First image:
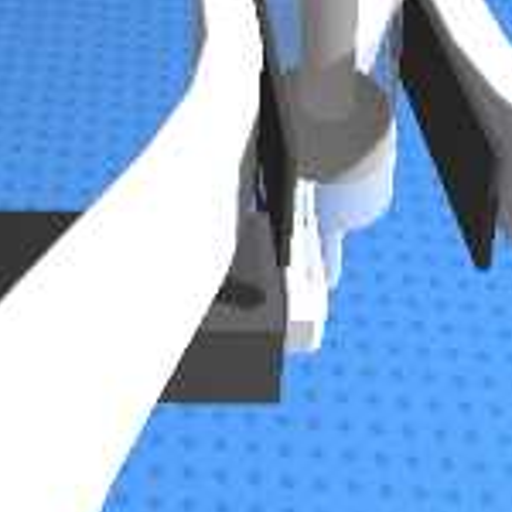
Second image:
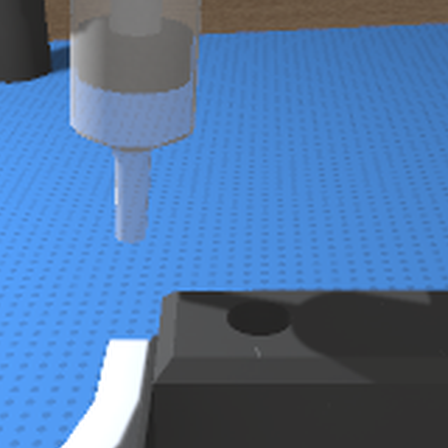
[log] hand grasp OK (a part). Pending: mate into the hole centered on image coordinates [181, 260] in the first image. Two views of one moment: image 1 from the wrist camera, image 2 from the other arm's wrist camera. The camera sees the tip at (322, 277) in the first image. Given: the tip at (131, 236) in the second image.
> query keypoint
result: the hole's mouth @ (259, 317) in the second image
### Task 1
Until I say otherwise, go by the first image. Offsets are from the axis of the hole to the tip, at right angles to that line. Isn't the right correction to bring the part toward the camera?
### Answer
No
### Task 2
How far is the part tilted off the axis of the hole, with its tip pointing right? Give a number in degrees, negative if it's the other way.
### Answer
4
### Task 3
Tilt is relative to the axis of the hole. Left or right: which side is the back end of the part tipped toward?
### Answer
Left
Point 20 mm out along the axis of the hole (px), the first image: (186, 152)
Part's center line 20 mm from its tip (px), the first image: (325, 160)
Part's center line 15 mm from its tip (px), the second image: (133, 134)
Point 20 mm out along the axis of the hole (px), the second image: (261, 180)
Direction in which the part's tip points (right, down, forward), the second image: [-0.05, 0.89, 0.45]
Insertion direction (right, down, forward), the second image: [0.02, 0.89, 0.45]
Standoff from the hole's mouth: 7.5 mm
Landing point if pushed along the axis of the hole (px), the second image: (133, 283)
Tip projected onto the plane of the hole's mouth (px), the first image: (317, 317)
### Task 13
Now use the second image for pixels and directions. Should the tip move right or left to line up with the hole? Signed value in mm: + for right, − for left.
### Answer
17.1
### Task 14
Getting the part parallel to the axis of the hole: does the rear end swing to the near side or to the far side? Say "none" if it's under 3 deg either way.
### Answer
none
